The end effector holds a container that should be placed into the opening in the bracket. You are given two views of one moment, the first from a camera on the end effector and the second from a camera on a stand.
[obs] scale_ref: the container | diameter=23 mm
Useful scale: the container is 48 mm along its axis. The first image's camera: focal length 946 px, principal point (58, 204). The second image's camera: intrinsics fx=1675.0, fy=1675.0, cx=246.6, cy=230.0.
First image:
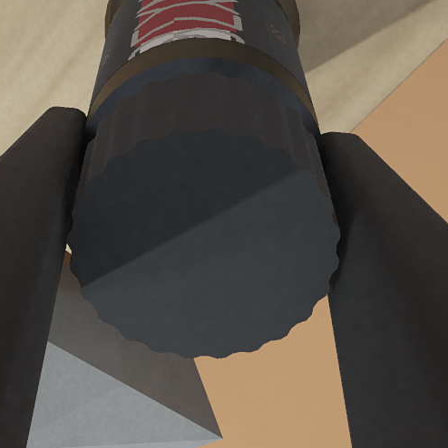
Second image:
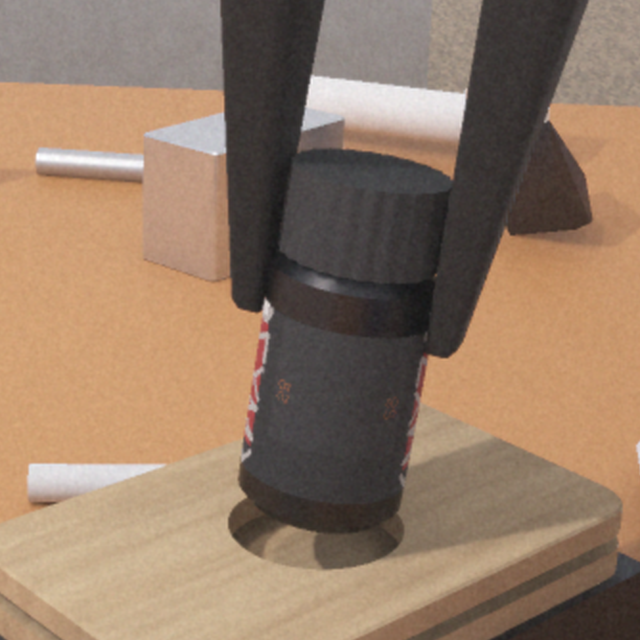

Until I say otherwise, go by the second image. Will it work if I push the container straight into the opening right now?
Not yet. Swing the container's rear end 6° left and 3° closer to the camera, pivoting on its leading end. Shift the container 0.7 mm farther from the camera. Then slide it straight in.
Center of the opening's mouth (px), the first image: (200, 32)
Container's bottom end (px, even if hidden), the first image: (197, 49)
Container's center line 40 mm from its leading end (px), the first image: (200, 202)
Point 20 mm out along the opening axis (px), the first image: (182, 102)
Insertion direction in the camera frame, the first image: [0.22, -0.53, 0.82]
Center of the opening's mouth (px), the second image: (315, 524)
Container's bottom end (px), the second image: (317, 502)
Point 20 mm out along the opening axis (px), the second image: (321, 394)
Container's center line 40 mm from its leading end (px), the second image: (363, 229)
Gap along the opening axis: 3.9 mm
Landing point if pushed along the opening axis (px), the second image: (315, 527)
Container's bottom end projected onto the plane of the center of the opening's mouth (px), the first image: (200, 37)

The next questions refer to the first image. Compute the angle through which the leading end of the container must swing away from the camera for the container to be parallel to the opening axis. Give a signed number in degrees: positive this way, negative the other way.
-5

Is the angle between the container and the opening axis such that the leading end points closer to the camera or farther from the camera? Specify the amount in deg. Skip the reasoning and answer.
Farther, 5°
